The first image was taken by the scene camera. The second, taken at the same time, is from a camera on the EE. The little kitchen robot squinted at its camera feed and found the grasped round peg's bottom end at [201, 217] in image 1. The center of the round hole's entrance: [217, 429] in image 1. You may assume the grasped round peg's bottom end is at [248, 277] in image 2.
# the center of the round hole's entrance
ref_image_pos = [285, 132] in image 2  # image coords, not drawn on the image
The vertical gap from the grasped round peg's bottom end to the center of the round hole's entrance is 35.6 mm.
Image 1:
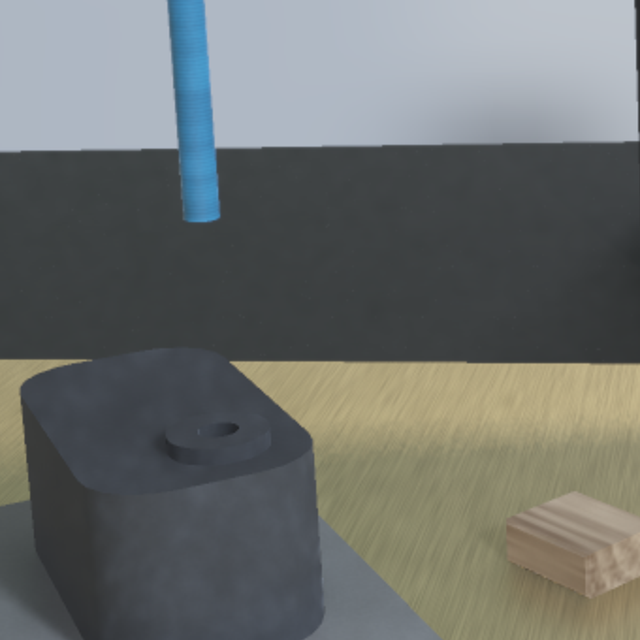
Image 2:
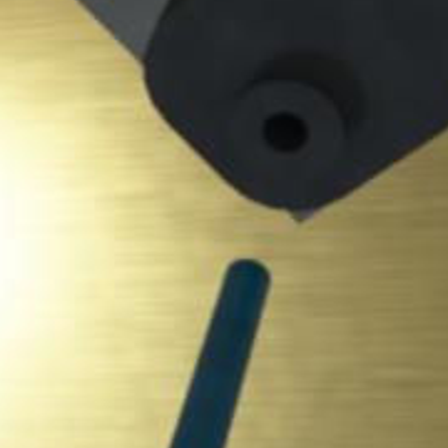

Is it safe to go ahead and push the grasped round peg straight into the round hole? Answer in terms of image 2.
Yes. It's lined up and straight, so push it straight in.
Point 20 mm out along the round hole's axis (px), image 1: [208, 311]
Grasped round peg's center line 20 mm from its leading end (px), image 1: [192, 94]
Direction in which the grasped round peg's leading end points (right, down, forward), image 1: [0.04, 0.98, 0.20]
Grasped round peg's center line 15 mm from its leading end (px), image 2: [224, 355]
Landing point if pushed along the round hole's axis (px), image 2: [286, 133]
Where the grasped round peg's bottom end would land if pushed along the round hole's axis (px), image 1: [218, 429]
